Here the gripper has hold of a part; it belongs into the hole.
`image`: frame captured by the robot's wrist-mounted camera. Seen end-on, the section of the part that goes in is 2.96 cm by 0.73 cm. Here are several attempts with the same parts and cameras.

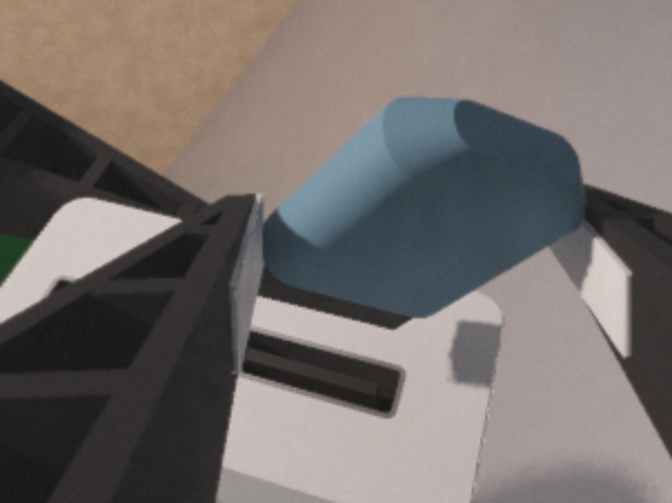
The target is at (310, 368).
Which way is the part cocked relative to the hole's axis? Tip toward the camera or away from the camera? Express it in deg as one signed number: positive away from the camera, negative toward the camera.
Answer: 15
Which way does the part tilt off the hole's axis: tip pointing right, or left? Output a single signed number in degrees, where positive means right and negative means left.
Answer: -30
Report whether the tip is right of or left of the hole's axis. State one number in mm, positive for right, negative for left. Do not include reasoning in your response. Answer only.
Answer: 2.4
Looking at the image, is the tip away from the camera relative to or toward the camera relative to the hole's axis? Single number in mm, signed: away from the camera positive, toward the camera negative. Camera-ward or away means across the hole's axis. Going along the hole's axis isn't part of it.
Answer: 5.4
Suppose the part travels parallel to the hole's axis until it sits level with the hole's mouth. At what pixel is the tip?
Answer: (322, 338)
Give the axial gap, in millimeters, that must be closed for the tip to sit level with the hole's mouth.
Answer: 13.9 mm

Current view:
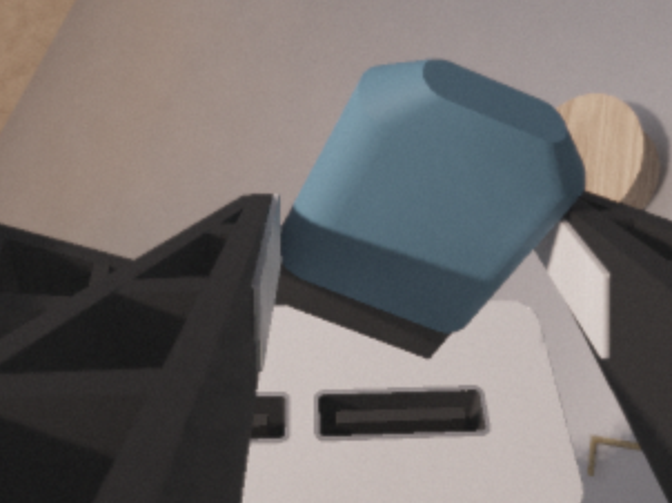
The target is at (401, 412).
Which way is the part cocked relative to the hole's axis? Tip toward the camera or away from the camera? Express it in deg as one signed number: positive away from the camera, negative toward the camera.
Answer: 0
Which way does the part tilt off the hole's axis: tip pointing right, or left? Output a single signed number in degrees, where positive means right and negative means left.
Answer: -19
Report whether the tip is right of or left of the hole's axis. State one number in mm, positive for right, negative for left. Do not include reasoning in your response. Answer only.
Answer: -10.6
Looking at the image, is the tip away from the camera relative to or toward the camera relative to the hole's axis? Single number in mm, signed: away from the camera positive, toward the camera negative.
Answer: 0.5
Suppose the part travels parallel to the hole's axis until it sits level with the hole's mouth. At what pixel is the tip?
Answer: (343, 402)
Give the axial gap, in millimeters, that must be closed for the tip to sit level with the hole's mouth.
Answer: 28.5 mm

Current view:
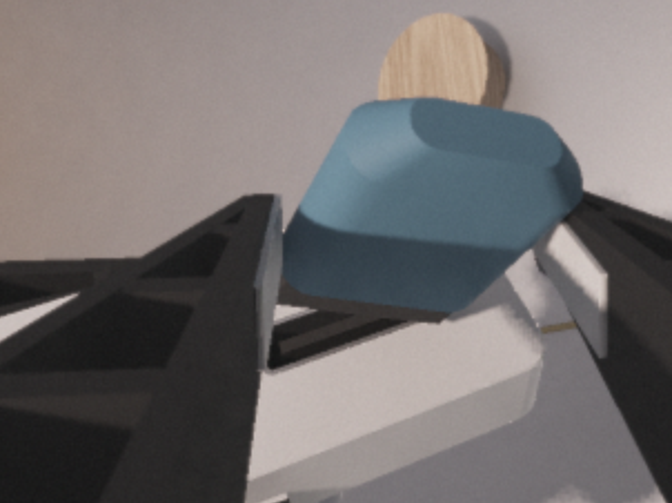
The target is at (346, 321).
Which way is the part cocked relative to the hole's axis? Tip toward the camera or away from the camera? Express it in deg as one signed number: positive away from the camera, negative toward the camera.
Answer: 13
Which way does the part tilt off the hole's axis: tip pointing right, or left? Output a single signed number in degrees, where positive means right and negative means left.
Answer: -18
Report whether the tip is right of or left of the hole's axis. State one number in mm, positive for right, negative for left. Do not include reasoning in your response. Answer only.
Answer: 1.9
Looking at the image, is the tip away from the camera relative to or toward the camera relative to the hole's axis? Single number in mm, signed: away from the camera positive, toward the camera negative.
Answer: 0.8
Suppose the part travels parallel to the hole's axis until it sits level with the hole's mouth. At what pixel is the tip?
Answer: (357, 317)
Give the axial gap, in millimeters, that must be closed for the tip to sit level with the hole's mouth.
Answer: 6.8 mm

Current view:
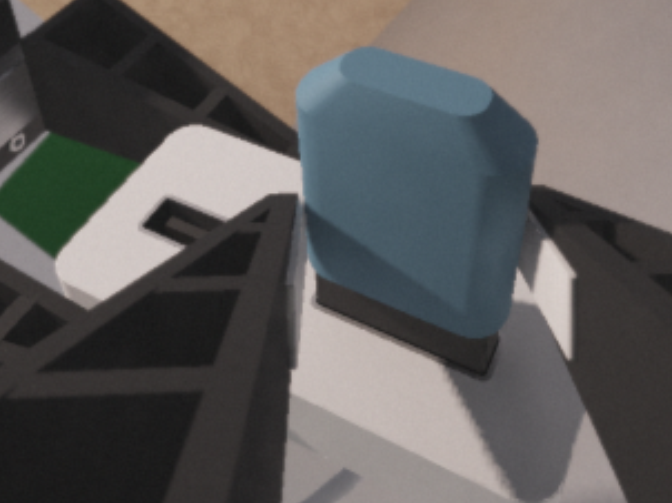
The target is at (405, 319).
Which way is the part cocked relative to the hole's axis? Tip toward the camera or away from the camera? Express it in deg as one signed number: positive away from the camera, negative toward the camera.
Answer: 0
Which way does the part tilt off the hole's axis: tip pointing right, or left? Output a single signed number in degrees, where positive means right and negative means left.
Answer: 0
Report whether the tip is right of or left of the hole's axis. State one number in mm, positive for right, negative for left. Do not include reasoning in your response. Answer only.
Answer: -0.1
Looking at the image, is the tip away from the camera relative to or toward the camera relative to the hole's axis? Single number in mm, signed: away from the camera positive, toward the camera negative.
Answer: 0.0
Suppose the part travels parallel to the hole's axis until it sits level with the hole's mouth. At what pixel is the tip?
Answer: (405, 319)
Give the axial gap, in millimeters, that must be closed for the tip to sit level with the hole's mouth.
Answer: 0.2 mm

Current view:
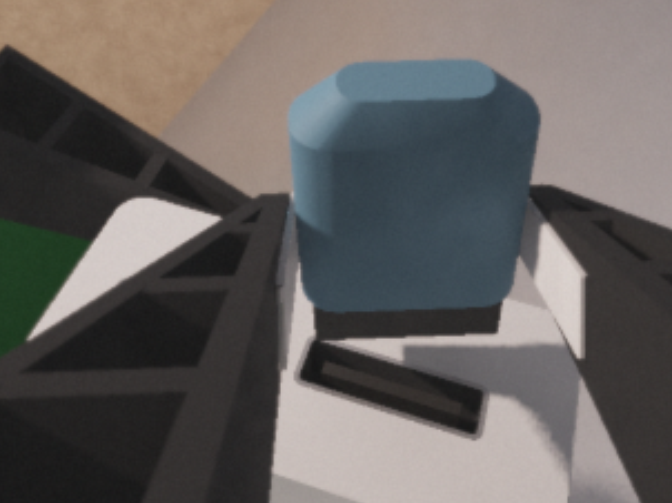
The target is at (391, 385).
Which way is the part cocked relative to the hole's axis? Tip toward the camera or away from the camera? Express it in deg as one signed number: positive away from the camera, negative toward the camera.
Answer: 1
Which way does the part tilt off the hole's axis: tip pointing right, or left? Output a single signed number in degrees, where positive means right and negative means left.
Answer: 4
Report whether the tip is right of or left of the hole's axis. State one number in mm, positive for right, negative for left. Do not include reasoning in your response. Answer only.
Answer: 0.6
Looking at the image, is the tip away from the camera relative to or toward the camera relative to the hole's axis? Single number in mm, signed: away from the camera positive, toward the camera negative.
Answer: 6.0
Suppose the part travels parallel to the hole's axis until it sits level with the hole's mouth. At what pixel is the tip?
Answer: (399, 353)
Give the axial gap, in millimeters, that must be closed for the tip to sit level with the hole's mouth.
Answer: 10.2 mm

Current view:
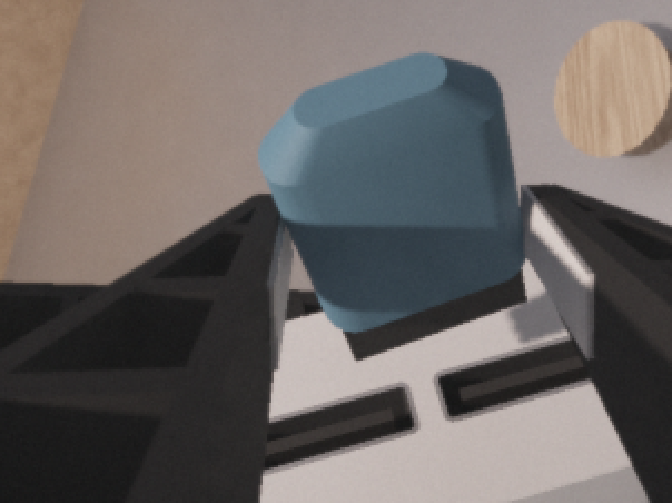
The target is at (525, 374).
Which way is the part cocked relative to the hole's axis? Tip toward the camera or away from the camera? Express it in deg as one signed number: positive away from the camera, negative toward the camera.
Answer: 1
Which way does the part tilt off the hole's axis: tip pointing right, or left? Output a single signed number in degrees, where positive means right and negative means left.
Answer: 5
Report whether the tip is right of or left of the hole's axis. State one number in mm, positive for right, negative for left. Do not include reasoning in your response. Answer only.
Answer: -14.3
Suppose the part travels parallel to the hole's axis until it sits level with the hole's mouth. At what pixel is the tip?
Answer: (444, 377)
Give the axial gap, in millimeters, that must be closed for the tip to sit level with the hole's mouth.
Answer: 19.9 mm

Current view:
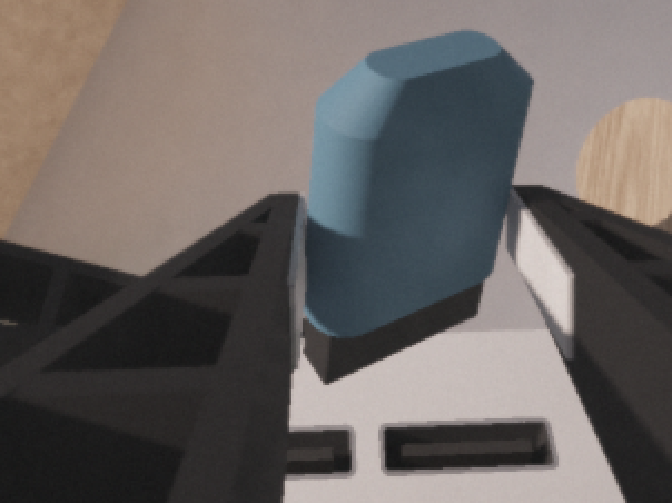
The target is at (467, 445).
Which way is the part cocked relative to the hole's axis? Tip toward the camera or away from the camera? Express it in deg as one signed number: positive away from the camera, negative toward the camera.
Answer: -10
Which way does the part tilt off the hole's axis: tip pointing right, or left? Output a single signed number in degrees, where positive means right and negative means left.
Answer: -4
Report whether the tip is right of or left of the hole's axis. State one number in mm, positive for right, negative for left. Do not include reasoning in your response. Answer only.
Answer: -14.0
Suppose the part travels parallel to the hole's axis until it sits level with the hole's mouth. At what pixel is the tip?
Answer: (390, 436)
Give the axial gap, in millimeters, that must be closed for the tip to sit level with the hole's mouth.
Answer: 32.6 mm

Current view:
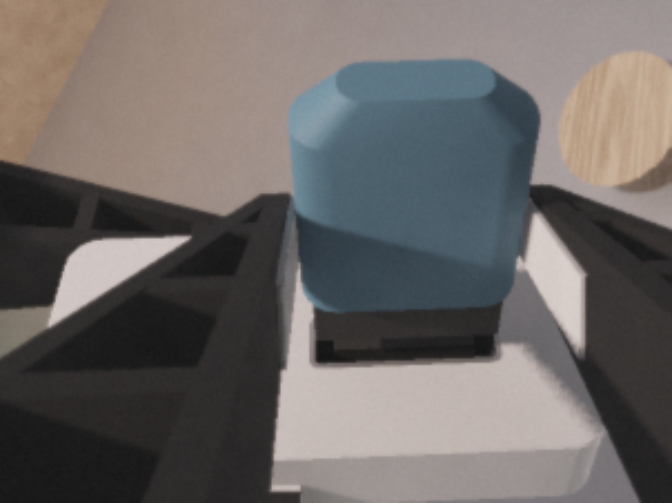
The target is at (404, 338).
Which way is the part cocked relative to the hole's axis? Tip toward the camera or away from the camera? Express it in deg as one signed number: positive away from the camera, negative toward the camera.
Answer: 0
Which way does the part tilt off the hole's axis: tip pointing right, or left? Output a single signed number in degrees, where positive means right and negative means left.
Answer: 0
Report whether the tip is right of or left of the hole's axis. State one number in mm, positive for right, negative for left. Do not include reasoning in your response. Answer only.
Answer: 0.0
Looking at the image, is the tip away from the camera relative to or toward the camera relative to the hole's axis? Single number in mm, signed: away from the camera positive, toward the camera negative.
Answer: 0.0
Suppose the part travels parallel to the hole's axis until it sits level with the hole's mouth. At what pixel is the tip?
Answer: (404, 338)
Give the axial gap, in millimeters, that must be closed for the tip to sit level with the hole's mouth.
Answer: 5.9 mm
